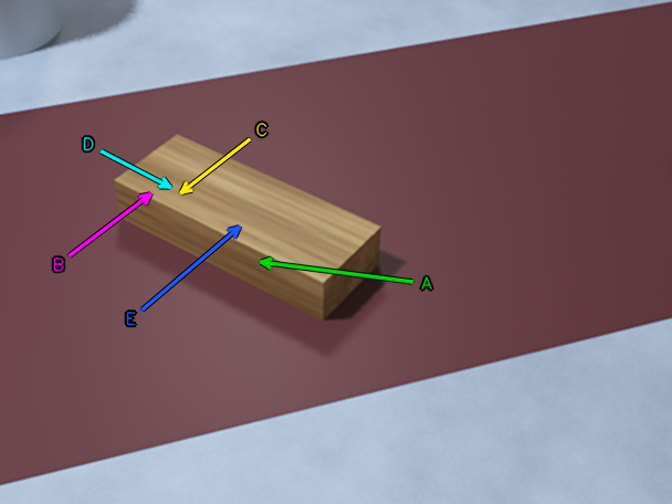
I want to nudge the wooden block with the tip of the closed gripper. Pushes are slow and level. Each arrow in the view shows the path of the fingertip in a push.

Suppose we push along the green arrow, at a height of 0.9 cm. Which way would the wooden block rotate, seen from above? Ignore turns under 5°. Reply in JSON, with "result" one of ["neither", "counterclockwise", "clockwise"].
{"result": "clockwise"}

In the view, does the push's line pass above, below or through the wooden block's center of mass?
Below it

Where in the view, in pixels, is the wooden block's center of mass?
(245, 221)

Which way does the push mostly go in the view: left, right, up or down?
left

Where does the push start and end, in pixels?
From (411, 281) to (261, 262)
